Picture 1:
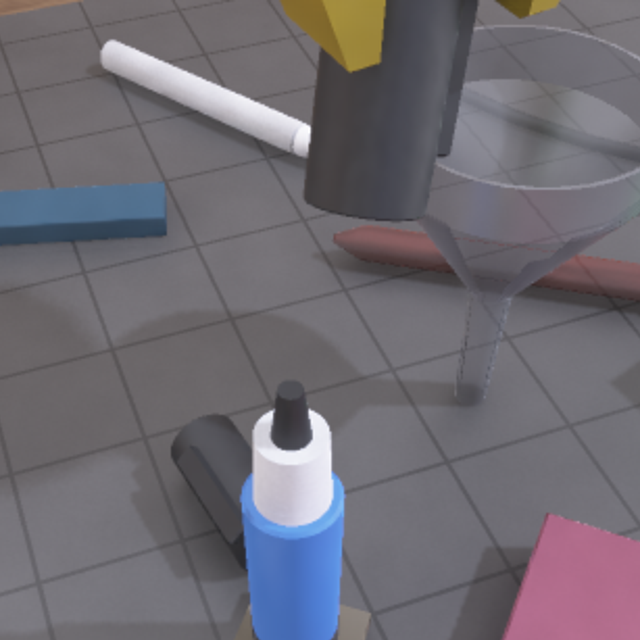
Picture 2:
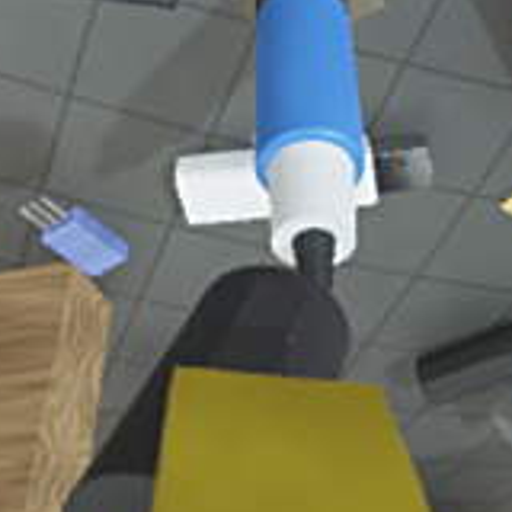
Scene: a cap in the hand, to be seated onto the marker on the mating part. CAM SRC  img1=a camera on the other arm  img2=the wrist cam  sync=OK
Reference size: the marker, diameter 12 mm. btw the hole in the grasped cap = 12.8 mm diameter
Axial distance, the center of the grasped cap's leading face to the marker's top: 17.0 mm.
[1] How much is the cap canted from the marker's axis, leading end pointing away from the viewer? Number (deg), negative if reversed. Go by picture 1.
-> -25
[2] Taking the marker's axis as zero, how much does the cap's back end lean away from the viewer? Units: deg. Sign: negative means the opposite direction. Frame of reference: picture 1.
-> 25
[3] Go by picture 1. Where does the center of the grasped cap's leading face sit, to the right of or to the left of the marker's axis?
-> Right
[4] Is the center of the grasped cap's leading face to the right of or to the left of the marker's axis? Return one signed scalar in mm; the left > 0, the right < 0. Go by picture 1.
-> -8.9
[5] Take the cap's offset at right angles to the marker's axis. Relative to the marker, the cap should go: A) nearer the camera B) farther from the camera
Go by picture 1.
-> A
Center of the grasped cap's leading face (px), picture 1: (364, 206)
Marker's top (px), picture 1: (290, 389)
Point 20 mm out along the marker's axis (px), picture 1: (288, 264)
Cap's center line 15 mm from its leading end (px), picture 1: (383, 72)
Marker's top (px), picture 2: (316, 295)
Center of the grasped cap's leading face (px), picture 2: (272, 330)
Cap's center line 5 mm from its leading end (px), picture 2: (260, 357)
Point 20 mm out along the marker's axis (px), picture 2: (322, 433)
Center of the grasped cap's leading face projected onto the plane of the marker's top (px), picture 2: (272, 206)
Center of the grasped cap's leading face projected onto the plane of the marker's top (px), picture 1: (357, 313)
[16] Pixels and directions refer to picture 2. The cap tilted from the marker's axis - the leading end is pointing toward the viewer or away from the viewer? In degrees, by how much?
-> 22° away
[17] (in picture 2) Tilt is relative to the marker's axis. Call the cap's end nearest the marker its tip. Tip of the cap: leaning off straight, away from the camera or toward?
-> Away
